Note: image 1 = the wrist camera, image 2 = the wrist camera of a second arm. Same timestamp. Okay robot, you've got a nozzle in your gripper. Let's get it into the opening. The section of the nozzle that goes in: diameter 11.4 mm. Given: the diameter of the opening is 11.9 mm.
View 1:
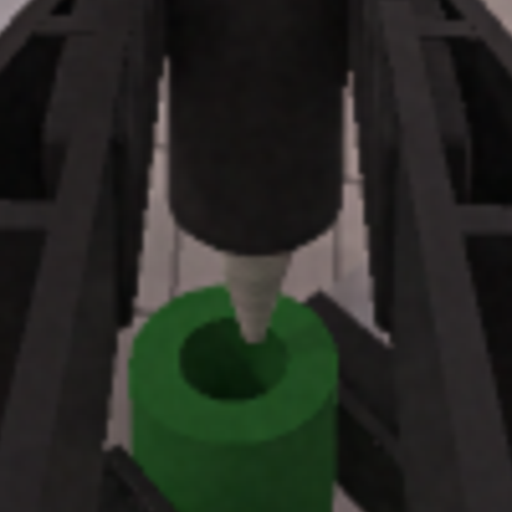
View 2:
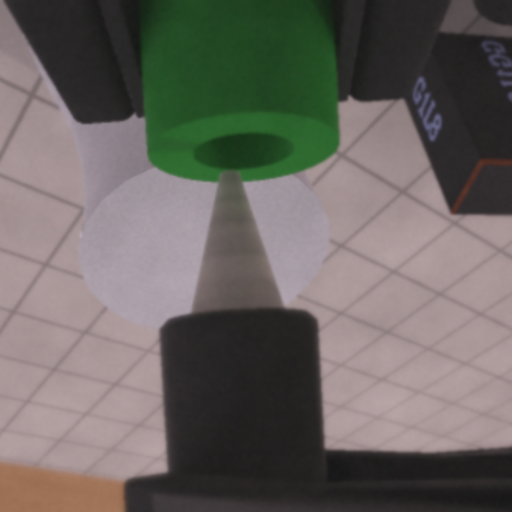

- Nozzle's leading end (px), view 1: [254, 335]
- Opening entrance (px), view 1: [233, 358]
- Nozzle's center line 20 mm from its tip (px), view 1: [255, 173]
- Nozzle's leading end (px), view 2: [229, 173]
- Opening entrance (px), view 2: [243, 152]
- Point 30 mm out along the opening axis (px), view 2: [258, 408]
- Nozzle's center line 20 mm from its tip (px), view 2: [239, 347]
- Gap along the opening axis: 3 mm
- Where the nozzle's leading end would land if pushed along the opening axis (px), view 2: [228, 149]
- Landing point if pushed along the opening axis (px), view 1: [253, 356]

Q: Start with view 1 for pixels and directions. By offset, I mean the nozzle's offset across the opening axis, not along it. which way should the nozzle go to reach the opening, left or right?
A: left

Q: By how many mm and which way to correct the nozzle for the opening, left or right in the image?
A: 2 mm left
